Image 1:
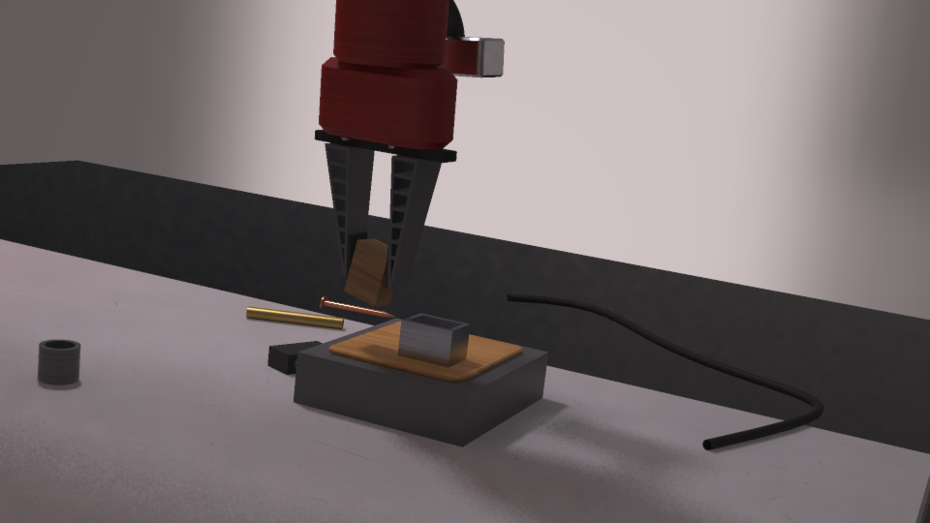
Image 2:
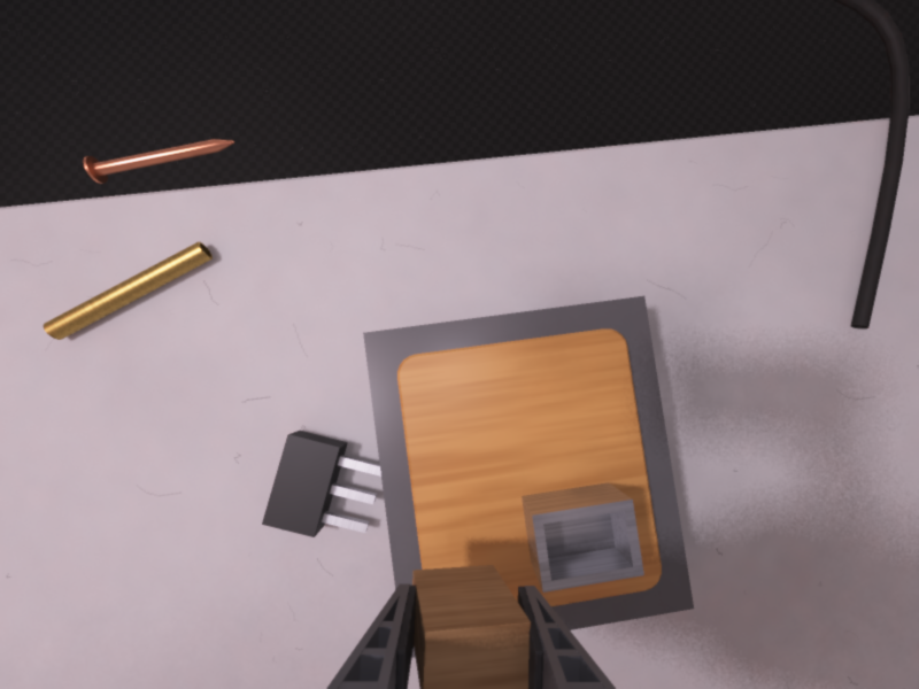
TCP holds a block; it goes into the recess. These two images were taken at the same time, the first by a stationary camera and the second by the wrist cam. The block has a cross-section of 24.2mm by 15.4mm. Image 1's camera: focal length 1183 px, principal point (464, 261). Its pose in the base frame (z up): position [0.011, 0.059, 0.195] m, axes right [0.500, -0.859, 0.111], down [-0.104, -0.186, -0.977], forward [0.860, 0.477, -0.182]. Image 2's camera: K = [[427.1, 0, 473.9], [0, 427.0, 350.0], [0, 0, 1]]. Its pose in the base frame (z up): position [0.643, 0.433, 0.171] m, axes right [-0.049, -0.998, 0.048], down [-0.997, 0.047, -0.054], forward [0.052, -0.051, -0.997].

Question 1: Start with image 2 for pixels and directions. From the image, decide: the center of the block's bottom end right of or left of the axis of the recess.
left
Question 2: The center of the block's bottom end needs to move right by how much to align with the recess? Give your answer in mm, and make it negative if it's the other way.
43.9
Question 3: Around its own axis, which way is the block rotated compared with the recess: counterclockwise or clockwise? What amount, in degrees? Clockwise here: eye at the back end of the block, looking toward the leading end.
clockwise, 10 degrees
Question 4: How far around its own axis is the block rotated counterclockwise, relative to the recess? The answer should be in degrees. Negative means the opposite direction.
-10
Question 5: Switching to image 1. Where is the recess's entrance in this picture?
(436, 322)
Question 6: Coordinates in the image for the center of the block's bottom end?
(367, 298)
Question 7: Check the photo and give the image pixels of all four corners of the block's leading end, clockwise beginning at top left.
(343, 291), (360, 289), (390, 304), (374, 307)
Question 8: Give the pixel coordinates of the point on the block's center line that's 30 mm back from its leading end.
(380, 250)
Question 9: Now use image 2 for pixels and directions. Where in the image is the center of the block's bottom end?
(452, 594)
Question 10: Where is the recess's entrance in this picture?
(588, 545)
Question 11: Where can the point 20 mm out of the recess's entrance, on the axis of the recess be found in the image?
(611, 575)
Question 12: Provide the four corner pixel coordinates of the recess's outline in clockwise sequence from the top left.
(543, 523), (624, 510), (633, 566), (551, 580)
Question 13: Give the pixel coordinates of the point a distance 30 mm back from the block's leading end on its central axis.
(476, 656)
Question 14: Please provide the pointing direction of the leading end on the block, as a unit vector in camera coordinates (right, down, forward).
[-0.22, 0.08, 0.97]
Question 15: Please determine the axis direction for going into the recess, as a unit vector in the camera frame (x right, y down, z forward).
[-0.05, 0.05, 1.00]
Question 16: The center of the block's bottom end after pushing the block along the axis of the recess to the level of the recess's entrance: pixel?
(453, 583)
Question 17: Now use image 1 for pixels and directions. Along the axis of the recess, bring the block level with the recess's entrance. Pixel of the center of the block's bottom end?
(366, 308)
